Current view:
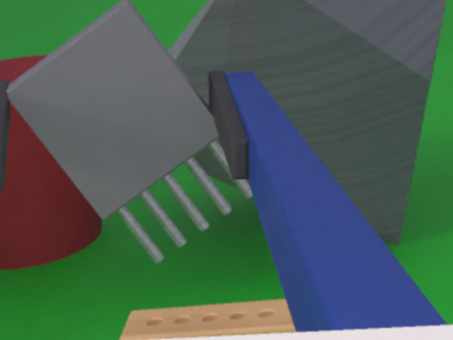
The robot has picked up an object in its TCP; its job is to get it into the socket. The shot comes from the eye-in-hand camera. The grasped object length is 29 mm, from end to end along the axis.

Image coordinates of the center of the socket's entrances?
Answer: [209, 317]
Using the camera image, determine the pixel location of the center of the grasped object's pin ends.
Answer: [205, 227]
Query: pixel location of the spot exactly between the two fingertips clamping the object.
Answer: [109, 92]
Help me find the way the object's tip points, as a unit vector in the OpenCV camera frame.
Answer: [0.60, 0.77, 0.20]
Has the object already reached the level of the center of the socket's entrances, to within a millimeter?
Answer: no
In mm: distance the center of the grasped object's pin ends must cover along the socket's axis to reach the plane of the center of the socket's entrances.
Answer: 9.3 mm
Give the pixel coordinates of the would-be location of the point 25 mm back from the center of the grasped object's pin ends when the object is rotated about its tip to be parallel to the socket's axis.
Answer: [171, 36]
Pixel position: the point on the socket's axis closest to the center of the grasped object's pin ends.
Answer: [197, 248]
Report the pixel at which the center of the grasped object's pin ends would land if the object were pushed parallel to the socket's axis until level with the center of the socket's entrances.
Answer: [216, 294]
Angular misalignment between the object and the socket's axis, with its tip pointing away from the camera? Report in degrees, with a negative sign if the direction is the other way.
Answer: -5.0
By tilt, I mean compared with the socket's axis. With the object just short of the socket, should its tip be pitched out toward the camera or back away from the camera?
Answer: Back away from the camera
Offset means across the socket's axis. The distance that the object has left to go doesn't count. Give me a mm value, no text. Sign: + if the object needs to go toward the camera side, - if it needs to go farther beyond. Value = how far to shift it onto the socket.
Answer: 6.2
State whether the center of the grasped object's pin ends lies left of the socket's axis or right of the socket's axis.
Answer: right
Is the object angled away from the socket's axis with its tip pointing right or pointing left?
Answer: right
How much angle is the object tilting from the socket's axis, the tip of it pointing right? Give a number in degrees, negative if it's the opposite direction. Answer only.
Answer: +26.3
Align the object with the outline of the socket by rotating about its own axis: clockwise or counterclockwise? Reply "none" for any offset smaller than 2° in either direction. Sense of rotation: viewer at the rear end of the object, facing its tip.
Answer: clockwise
